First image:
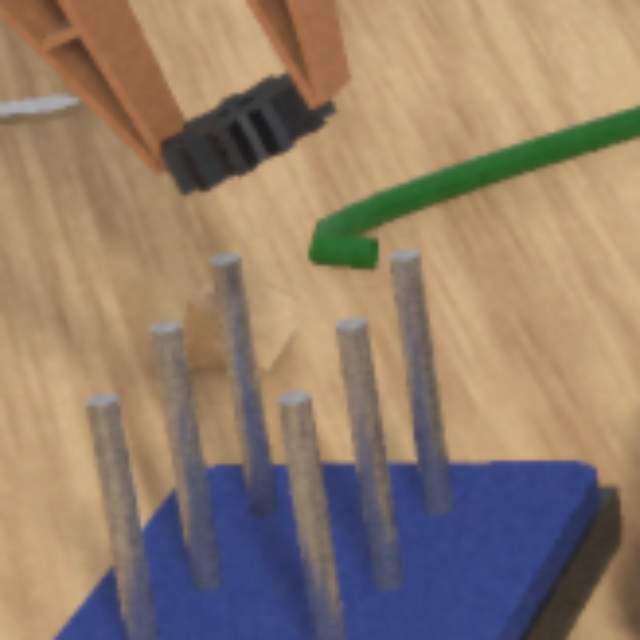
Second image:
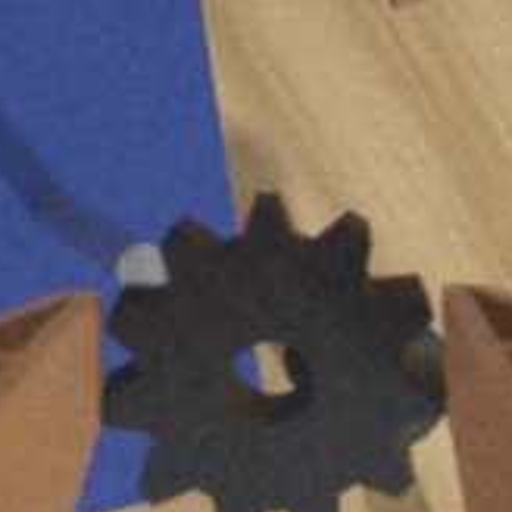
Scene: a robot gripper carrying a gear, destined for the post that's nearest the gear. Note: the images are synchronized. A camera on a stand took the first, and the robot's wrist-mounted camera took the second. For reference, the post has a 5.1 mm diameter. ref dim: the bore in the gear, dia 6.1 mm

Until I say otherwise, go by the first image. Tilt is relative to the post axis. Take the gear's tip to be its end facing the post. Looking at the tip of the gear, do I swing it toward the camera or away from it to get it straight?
Away
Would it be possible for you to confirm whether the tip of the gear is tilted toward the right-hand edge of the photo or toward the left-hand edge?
It is tilted toward the right-hand edge.
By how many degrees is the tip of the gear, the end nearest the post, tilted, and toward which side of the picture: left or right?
20.0° to the right
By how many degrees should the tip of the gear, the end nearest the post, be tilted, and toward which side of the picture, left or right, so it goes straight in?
20.0° to the left
